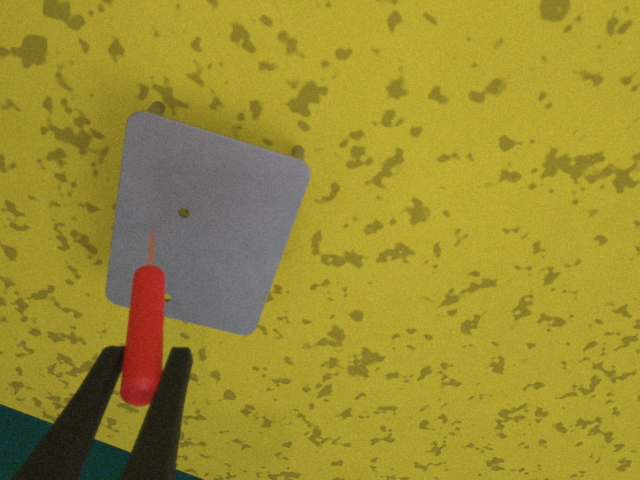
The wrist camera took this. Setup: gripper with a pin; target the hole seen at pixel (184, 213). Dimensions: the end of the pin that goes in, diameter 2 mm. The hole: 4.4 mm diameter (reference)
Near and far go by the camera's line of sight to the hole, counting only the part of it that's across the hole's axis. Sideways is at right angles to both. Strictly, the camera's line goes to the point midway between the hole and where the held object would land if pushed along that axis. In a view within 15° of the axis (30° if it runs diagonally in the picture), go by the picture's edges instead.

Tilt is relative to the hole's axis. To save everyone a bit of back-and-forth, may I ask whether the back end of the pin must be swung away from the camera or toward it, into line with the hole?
Away
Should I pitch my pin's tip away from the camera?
No.
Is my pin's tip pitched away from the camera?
Yes.
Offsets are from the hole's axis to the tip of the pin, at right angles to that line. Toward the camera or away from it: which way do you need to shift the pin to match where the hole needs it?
Toward
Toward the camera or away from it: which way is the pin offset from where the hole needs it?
Away
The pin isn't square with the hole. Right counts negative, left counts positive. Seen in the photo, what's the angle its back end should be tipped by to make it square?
12°
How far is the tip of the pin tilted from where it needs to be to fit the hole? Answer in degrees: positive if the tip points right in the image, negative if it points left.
-12°
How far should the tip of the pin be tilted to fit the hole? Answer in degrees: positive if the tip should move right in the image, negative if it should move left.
+12°
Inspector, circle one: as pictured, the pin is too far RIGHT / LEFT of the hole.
Left
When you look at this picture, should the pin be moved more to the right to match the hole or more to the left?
right
